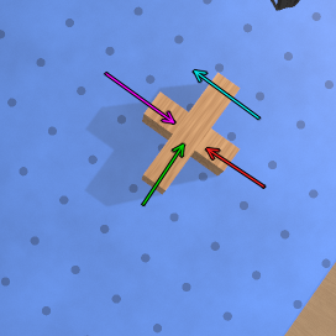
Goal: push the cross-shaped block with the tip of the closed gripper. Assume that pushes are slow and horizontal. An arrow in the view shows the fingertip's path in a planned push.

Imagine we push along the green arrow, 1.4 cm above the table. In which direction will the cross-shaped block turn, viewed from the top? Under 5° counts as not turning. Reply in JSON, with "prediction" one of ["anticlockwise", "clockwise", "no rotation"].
{"prediction": "no rotation"}
